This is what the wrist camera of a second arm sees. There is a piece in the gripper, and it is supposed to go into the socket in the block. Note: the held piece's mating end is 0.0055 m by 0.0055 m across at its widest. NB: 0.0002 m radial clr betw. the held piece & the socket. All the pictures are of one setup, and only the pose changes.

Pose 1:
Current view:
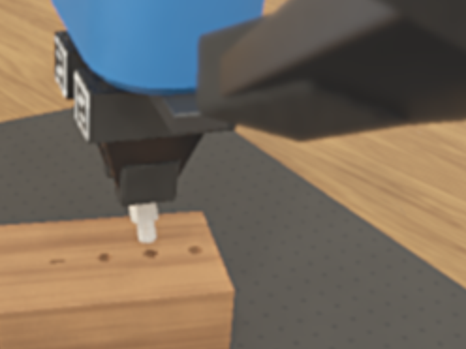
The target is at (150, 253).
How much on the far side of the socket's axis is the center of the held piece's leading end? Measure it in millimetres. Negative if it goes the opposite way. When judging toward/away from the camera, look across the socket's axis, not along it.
-1.8
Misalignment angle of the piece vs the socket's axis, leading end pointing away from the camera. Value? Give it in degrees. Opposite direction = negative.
-10

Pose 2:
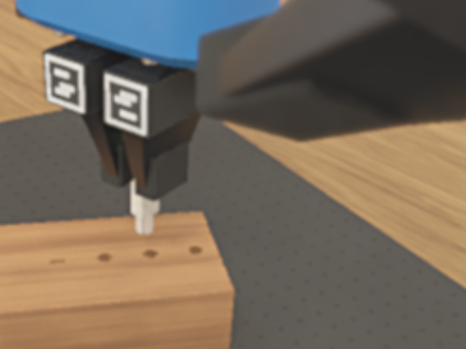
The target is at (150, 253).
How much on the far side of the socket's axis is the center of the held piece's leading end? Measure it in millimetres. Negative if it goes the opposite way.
-0.9
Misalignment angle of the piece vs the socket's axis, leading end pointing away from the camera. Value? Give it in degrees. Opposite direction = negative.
2

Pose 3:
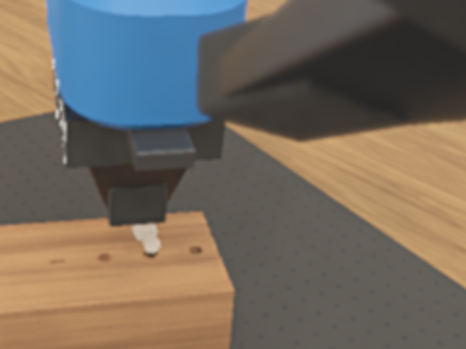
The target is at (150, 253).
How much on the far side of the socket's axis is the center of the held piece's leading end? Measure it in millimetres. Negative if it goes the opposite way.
0.1

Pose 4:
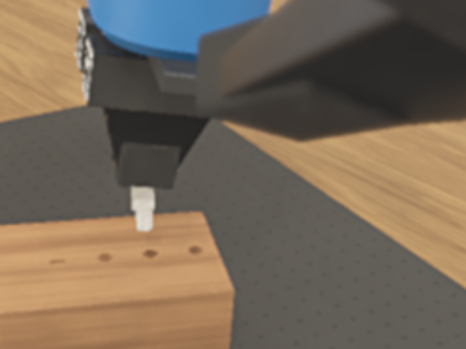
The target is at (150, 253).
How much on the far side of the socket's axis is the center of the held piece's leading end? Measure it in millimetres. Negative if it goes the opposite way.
-1.7
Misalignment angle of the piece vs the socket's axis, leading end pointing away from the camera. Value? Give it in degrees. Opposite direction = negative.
-17

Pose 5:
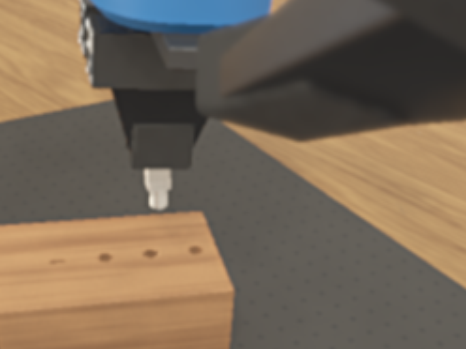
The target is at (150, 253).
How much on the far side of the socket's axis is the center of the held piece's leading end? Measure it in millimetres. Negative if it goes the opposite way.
-1.0
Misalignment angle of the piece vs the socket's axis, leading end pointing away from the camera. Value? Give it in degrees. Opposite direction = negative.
2

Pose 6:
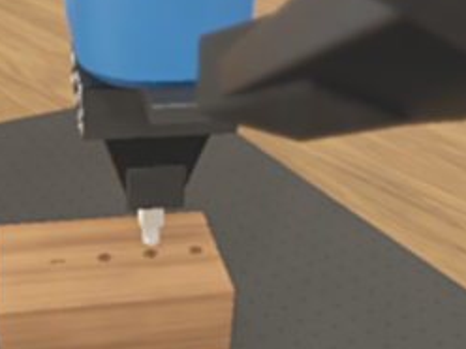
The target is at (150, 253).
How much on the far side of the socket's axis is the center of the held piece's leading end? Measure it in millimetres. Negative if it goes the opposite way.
0.0
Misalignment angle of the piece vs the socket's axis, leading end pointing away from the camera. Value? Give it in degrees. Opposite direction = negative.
0

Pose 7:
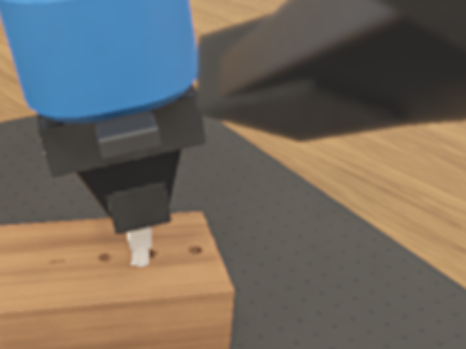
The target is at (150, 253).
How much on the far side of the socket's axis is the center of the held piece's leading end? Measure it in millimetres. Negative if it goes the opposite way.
-6.6
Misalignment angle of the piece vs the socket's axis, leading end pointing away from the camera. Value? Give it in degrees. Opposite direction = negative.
-5

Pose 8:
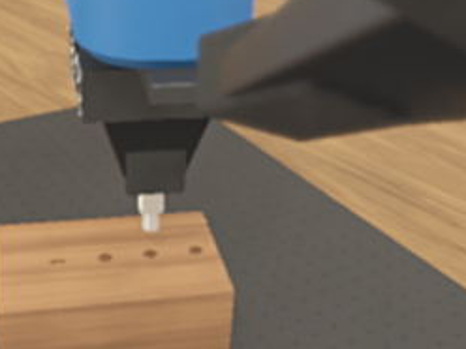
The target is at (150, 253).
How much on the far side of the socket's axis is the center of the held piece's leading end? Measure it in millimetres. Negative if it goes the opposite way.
0.0
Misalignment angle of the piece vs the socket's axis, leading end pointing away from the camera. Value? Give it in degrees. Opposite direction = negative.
0
